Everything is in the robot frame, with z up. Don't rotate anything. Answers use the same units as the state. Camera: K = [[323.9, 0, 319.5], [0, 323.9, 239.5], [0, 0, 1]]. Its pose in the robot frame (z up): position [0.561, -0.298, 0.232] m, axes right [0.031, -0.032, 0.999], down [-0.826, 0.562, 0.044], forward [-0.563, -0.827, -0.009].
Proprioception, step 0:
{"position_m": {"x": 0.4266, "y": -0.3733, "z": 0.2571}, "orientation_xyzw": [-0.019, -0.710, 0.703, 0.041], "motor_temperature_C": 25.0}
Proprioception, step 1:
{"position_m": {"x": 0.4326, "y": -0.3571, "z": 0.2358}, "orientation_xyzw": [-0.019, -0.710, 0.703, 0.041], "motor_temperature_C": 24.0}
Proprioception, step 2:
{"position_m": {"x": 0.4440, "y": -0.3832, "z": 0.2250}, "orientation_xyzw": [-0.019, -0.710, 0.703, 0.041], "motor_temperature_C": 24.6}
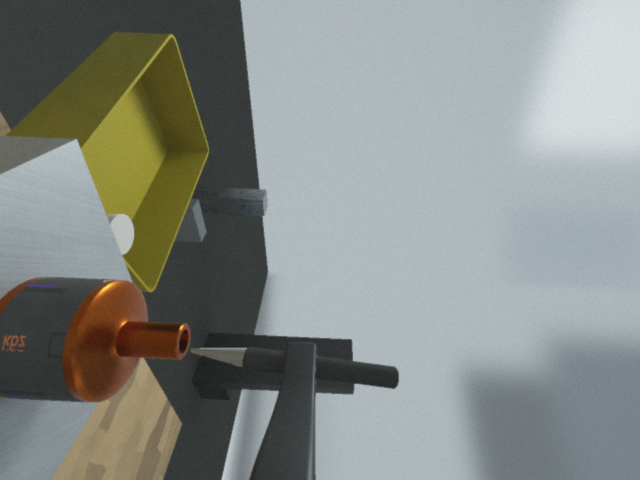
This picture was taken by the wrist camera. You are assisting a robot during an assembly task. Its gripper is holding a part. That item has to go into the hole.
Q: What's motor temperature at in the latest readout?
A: 24.6 C
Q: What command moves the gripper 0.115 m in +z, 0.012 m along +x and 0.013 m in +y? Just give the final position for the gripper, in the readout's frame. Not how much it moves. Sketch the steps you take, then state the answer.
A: Now at {"x": 0.4440, "y": -0.3832, "z": 0.2250}
Move by {"x": 0.0120, "y": 0.0130, "z": 0.1150}
x: 0.4440 + 0.0120 = 0.4560
y: -0.3832 + 0.0130 = -0.3702
z: 0.2250 + 0.1150 = 0.3400
=> {"x": 0.4560, "y": -0.3702, "z": 0.3400}
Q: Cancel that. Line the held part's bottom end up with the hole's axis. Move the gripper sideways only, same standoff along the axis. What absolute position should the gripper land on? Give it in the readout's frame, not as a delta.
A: {"x": 0.4496, "y": -0.3830, "z": 0.2250}
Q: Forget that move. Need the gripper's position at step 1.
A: {"x": 0.4326, "y": -0.3571, "z": 0.2358}
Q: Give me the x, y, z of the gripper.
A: {"x": 0.4440, "y": -0.3832, "z": 0.2250}
